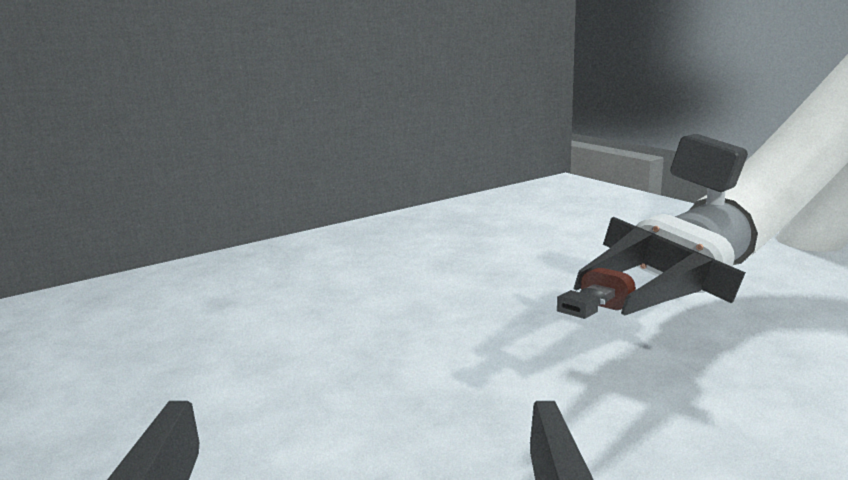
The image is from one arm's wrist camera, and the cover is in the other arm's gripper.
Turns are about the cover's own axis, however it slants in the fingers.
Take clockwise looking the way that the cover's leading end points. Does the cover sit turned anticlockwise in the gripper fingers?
No
